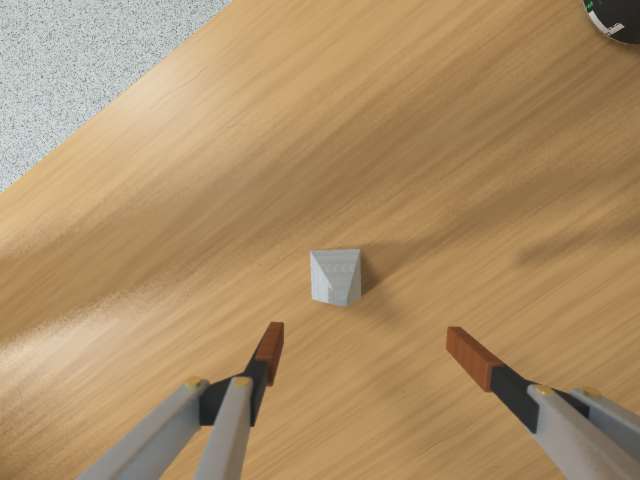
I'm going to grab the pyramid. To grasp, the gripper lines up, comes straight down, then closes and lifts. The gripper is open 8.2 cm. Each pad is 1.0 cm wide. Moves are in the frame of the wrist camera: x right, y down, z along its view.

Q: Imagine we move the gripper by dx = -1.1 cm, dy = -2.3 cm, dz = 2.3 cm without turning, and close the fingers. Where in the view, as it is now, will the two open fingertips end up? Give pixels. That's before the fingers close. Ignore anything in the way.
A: (269, 281) and (408, 285)

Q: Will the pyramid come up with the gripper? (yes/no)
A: yes

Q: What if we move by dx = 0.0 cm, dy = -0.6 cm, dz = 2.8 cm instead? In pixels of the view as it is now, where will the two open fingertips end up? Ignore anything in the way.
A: (290, 307) and (425, 311)

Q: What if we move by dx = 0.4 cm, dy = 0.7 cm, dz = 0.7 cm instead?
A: (293, 342) and (447, 347)

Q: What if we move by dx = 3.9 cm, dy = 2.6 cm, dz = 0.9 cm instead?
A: (359, 377) and (512, 381)

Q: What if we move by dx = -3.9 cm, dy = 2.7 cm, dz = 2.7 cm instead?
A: (224, 362) and (360, 366)
